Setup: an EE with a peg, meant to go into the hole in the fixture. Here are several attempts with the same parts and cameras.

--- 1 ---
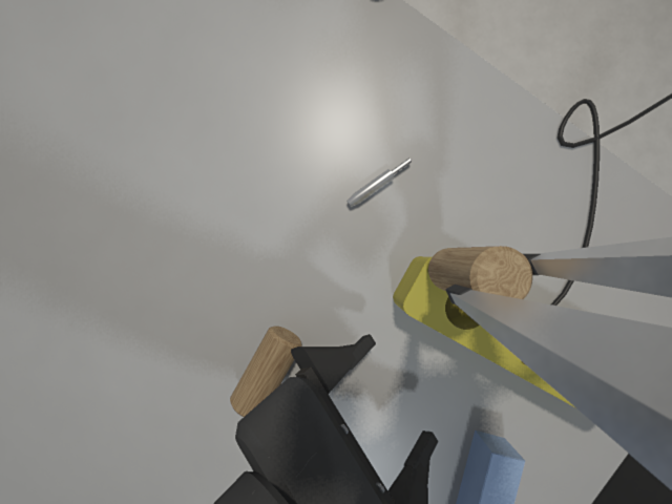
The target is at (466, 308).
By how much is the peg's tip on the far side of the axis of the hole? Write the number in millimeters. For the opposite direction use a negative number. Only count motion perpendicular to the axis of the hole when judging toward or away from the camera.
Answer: -19
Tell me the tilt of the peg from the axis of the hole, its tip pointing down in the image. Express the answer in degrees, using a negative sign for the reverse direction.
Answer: 0.0
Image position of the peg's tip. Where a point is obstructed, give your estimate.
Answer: (448, 269)

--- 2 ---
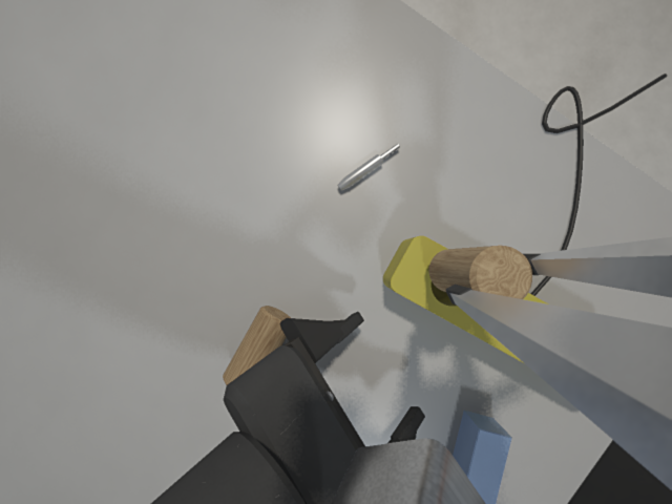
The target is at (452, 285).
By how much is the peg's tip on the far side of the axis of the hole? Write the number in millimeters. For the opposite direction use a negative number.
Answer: -6
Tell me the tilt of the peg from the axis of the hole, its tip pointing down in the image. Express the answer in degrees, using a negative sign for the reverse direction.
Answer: 0.0
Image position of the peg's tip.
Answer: (449, 270)

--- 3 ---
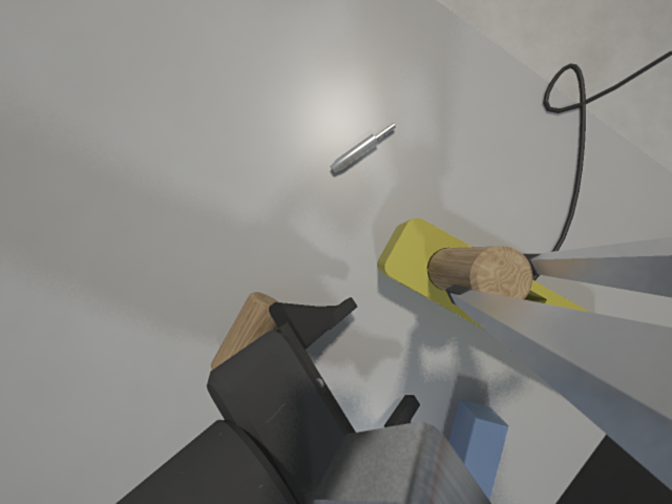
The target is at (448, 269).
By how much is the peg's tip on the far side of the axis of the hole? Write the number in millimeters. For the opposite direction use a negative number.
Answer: 0
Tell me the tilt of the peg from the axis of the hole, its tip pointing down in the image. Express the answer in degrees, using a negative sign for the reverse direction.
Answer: 0.0
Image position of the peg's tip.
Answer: (448, 269)

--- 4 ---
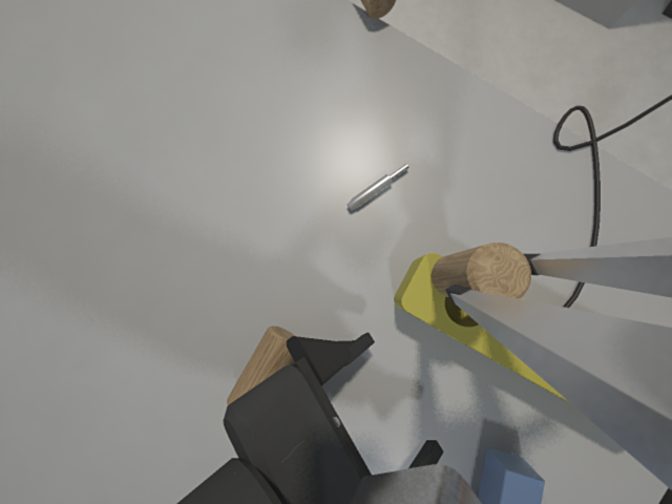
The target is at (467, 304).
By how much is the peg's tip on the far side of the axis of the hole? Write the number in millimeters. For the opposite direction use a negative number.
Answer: -9
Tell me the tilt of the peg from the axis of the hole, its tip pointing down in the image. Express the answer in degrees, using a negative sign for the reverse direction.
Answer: -0.8
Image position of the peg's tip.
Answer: (452, 276)

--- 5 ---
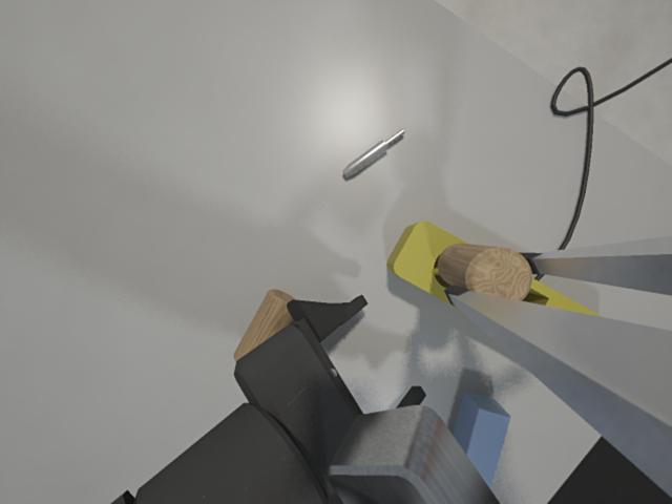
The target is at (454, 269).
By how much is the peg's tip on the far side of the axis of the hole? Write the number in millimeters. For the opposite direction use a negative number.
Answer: -2
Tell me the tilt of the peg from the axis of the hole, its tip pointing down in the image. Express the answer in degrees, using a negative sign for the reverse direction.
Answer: -3.4
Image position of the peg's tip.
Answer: (459, 264)

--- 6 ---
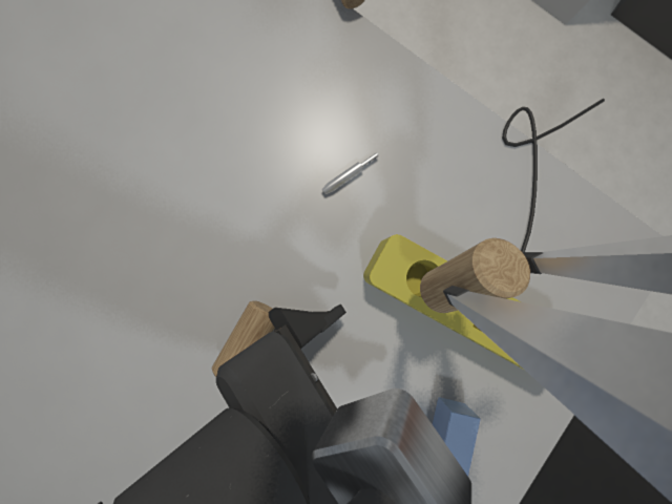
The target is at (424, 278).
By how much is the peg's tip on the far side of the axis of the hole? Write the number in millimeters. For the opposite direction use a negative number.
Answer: -1
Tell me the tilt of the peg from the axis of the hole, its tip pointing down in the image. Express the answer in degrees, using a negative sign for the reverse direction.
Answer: 16.2
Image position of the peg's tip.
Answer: (439, 291)

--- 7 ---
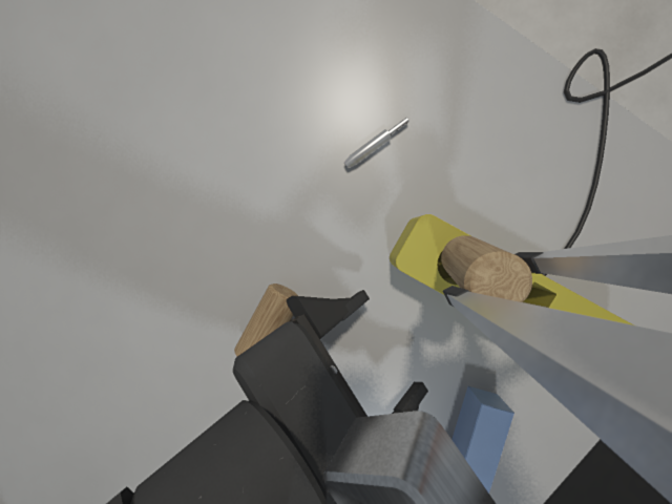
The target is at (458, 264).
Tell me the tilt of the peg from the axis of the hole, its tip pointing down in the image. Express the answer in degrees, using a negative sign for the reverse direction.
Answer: -8.5
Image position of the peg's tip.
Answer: (463, 256)

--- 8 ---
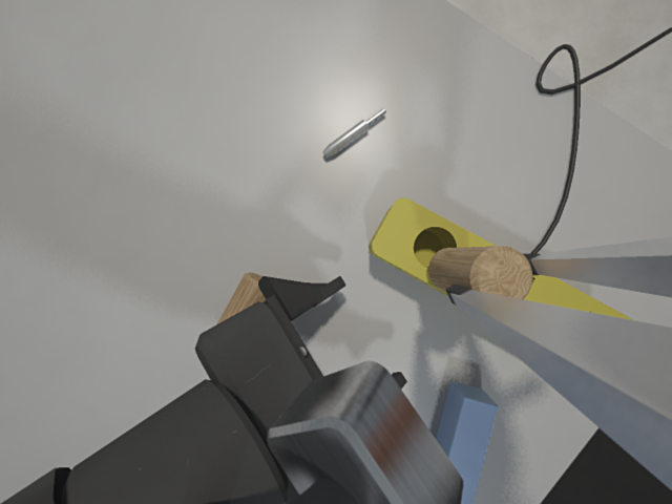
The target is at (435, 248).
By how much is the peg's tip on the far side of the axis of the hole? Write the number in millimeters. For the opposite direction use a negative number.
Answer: 8
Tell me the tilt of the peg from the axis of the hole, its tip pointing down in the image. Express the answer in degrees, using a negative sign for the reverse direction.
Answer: -0.2
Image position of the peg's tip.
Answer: (448, 269)
